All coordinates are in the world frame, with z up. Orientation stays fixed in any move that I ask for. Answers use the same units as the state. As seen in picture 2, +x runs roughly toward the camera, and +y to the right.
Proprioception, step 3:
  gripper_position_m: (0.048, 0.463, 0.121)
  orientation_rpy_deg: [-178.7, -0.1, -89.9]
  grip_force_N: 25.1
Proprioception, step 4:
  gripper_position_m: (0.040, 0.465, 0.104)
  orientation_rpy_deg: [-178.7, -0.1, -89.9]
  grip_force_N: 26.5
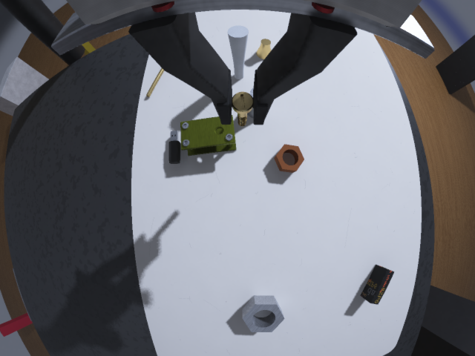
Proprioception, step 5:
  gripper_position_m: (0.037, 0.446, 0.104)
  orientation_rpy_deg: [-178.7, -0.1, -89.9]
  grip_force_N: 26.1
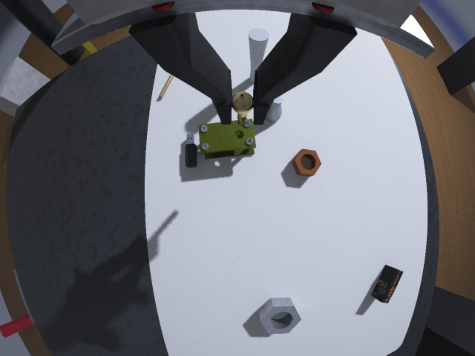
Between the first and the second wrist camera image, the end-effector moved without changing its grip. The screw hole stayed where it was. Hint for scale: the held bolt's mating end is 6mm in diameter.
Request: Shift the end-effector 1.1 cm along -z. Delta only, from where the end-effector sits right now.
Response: (0.000, 0.000, -0.011)

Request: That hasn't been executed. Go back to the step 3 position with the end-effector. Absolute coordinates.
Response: (0.048, 0.463, 0.121)
